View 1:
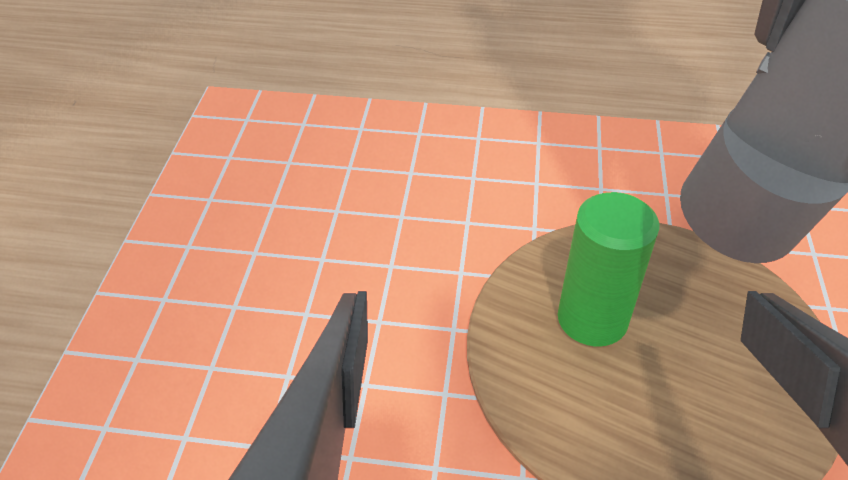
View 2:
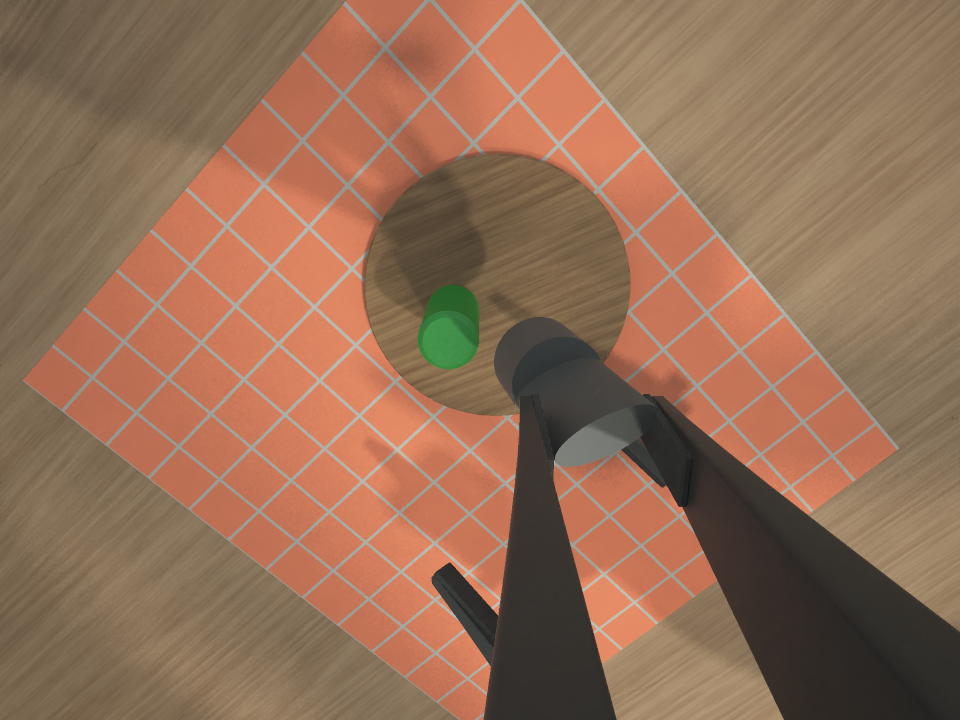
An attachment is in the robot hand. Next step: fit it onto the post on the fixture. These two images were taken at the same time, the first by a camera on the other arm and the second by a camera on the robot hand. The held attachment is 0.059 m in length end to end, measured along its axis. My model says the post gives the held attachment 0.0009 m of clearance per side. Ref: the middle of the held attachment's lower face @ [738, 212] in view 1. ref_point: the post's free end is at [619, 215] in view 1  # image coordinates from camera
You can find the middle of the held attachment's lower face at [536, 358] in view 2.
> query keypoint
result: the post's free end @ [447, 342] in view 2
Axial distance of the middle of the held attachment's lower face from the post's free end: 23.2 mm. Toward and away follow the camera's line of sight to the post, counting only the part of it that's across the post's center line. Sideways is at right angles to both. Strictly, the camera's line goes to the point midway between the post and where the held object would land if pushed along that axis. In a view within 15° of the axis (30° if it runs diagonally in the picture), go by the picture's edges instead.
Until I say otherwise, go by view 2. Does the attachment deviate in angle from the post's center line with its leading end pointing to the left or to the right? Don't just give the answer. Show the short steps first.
Leading end at [536, 358]
50 mm back along its center line: [593, 420]
If it were straight, that would be at [552, 422]
The difference has a component of 41.4 px to the right
At about 3.98 px/mm, that's 41.4 / 3.98 = 10.4 mm
Its rear end leans asin(10.4 / 50) = 12° that way, so its leading end points to the left
=> Left
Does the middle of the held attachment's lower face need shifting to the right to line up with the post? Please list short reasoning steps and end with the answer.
Leading end at [536, 358], post at [447, 342]
Gap along the axis ≈ 23.2 mm
Pushed straight on, it lands at [530, 338]
Its miss has a component of 82.8 px to the right
Scale that way ≈ 2.77 px/mm
Offset = 82.8 / 2.77 = 29.9 mm
=> No
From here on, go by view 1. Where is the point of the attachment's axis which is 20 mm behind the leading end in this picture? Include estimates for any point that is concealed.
[783, 156]
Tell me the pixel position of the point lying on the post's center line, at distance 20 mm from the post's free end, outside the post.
[633, 159]
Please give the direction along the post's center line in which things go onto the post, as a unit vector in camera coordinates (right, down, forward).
[0.01, 0.68, 0.74]
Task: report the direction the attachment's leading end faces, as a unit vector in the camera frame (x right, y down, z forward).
[-0.12, 0.54, 0.83]
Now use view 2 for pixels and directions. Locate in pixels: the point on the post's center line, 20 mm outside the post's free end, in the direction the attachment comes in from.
[445, 359]
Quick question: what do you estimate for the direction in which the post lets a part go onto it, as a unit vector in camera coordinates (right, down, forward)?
[0.00, -0.32, 0.95]
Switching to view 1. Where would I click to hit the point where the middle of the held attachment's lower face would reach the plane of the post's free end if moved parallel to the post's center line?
[711, 277]
